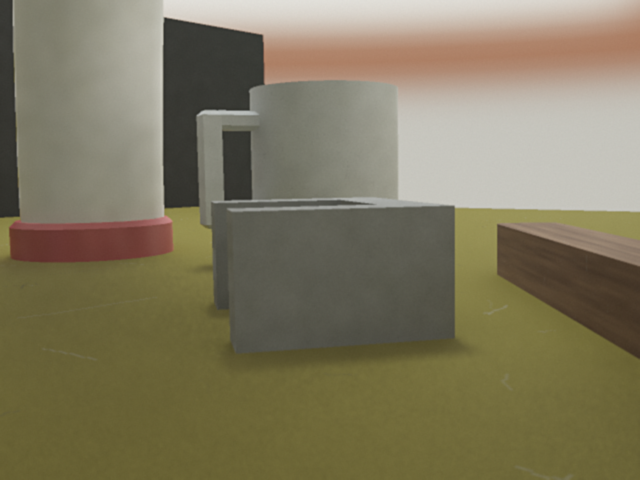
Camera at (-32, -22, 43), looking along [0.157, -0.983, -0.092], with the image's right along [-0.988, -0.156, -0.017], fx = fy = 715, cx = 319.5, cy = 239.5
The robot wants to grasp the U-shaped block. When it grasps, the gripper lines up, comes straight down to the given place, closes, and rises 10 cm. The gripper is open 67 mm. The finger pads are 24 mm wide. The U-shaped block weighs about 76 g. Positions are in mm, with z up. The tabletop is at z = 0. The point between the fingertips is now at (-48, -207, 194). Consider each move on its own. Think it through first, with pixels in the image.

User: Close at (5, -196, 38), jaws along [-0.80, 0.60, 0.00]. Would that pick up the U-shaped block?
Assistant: Open fingertips: (202, 193) and (384, 195)
Their height above the table: 38 mm
Way in: clear.
Between the pads: nothing. They close 4 mm short of it.
Answer: No

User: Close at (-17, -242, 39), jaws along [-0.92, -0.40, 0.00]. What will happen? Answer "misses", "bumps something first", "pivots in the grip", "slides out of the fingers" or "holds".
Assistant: Open fingertips: (276, 190) and (484, 185)
Their height above the table: 39 mm
Way in: clear.
Between the pads: nothing. They close 4 mm short of it.
Answer: misses
